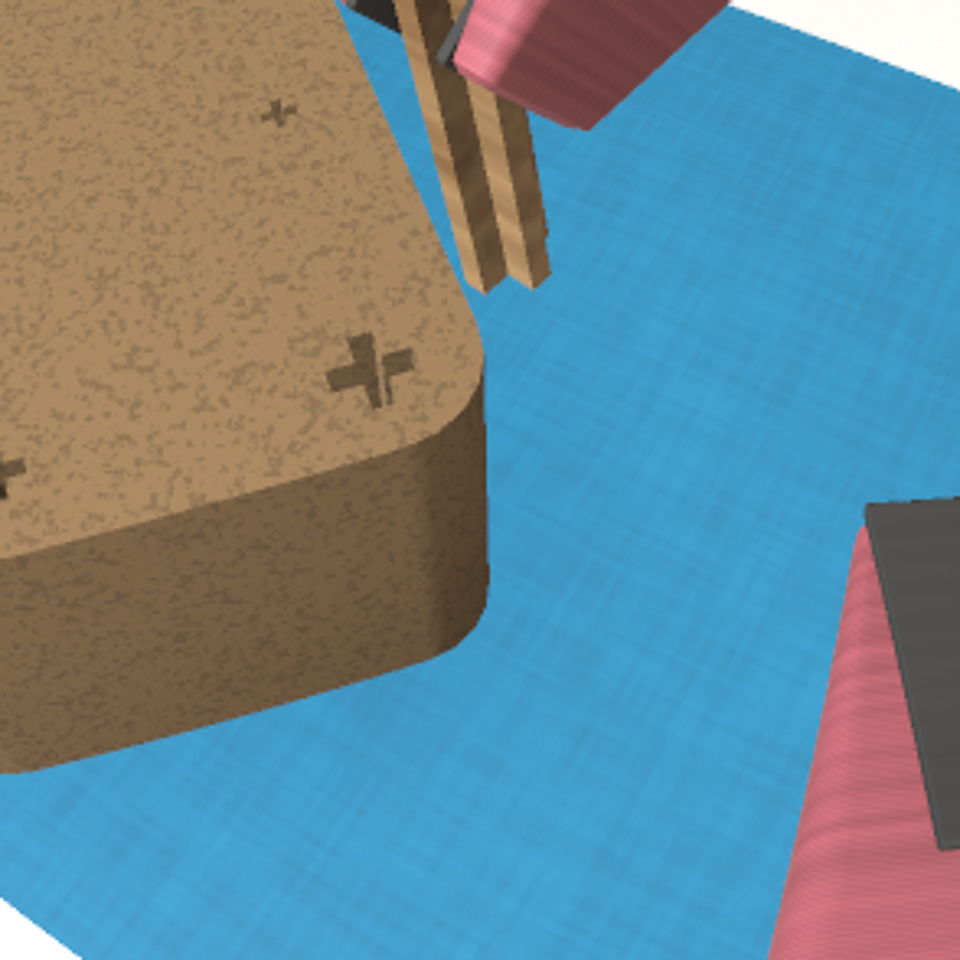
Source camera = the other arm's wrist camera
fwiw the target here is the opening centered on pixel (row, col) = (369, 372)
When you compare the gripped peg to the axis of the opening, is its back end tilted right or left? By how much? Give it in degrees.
8° left
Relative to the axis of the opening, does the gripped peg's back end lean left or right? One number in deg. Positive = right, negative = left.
-8
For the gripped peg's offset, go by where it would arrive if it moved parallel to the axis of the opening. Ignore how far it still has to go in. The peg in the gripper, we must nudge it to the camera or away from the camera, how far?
To the camera, 5 mm.
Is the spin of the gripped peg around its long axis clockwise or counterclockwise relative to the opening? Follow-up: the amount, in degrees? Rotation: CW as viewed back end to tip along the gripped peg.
26° counterclockwise
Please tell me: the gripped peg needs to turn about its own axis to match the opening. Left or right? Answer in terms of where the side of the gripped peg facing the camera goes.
Left
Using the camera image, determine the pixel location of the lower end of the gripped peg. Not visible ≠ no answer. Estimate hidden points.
(508, 260)
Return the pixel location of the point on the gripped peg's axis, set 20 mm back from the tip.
(478, 124)
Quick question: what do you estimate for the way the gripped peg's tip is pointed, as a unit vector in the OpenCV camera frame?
[0.12, 0.66, 0.74]
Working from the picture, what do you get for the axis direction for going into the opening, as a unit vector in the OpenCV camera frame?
[-0.01, 0.70, 0.71]
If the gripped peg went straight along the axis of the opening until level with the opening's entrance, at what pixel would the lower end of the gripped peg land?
(508, 321)
